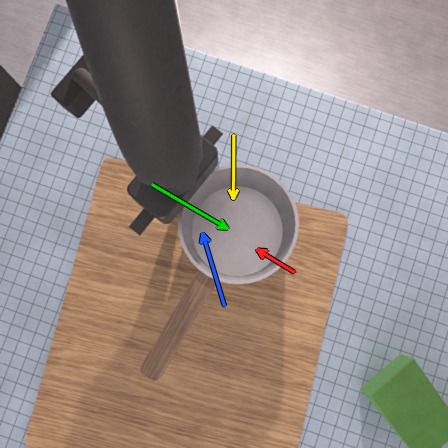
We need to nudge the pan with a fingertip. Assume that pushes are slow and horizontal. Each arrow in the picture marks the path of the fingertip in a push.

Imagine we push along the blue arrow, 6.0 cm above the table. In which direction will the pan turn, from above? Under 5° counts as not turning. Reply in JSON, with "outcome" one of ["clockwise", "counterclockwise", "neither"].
{"outcome": "clockwise"}
